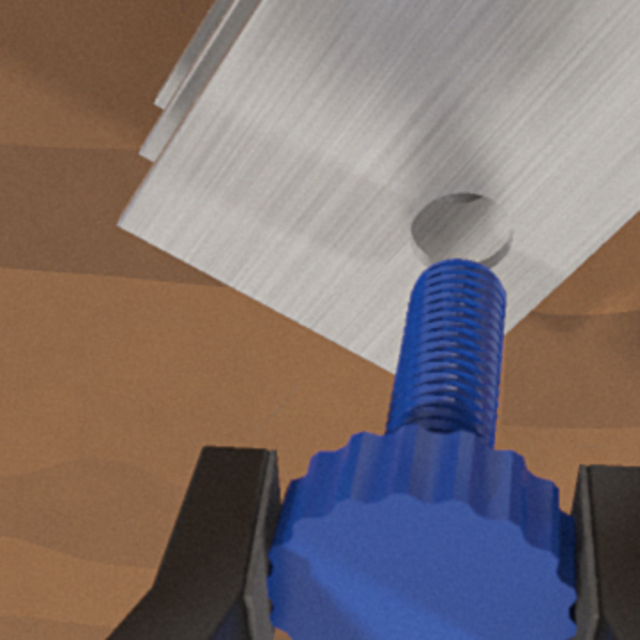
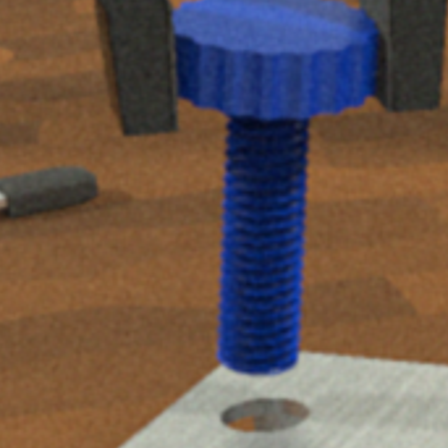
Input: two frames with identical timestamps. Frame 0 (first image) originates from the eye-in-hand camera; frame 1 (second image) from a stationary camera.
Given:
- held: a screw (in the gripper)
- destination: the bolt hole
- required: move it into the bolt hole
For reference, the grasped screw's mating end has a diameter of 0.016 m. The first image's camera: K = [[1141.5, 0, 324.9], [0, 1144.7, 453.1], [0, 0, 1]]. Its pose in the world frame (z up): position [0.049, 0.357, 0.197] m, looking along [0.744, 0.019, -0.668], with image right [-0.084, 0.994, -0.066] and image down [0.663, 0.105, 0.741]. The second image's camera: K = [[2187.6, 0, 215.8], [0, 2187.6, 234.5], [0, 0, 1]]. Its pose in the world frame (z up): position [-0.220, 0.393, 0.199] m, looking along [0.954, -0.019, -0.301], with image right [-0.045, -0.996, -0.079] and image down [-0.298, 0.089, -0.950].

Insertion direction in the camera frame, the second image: [0.08, 0.95, 0.30]
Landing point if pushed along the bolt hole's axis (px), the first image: x=457, y=261
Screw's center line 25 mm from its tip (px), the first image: x=445, y=392
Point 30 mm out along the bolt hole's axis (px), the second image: x=253, y=264
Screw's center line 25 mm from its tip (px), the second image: x=263, y=238
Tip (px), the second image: x=258, y=359
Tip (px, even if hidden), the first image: x=458, y=297
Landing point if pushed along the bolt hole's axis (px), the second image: x=261, y=404
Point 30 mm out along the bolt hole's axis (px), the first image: x=464, y=360
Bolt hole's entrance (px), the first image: x=461, y=236
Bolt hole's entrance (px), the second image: x=265, y=414

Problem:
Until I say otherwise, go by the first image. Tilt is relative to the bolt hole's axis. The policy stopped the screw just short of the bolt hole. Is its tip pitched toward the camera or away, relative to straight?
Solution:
Its tip is pitched away from the camera.

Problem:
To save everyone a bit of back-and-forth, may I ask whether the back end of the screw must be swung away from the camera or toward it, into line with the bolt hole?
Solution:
Away

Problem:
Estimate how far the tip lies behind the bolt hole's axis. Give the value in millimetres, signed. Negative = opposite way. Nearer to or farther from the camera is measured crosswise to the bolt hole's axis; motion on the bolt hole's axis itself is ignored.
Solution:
5.3

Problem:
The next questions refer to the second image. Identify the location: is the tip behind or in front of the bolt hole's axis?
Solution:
Behind

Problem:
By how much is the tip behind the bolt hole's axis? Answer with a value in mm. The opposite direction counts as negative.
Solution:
5.3
